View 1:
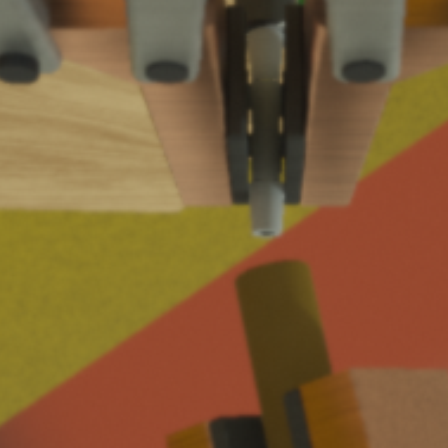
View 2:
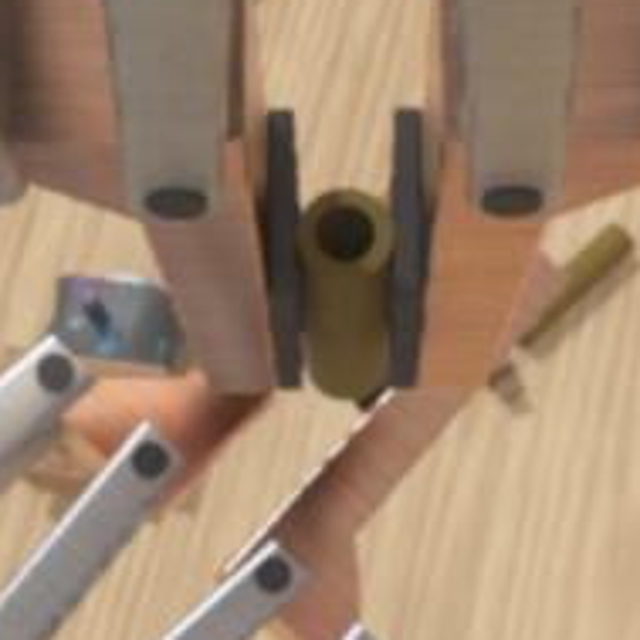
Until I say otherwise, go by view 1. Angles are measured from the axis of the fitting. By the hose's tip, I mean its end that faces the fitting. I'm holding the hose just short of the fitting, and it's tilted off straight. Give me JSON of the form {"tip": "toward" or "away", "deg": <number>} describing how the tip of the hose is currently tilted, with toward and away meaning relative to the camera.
{"tip": "away", "deg": 3.4}
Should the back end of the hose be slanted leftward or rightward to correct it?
It should be slanted leftward.
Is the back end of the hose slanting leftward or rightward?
It slants rightward.
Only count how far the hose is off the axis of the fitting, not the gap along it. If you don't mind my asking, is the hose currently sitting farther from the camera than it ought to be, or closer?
closer
